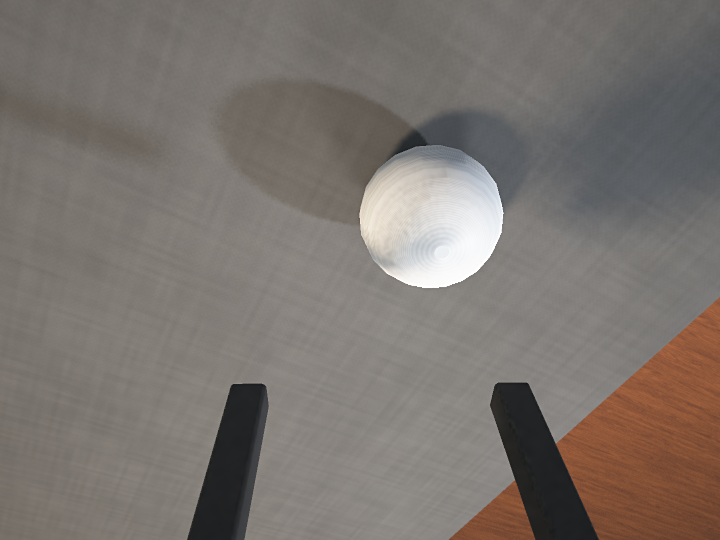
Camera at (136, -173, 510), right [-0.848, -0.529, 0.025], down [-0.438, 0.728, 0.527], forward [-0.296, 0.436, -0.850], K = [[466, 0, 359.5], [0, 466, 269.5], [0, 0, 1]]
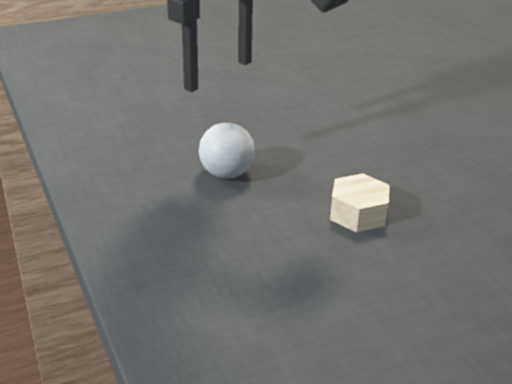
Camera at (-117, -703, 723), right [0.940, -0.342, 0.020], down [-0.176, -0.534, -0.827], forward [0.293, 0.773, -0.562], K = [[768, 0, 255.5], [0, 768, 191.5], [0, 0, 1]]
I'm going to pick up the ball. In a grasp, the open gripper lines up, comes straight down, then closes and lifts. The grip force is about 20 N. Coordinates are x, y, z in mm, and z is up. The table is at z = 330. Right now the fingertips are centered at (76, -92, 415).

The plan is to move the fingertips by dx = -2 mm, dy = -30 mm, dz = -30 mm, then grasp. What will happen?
The fingers miss it, and close on air.

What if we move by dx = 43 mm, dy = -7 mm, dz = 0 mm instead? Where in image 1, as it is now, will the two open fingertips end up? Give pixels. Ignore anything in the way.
(125, 317) and (380, 316)

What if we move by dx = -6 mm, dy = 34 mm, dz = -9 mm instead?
(241, 443) and (431, 441)
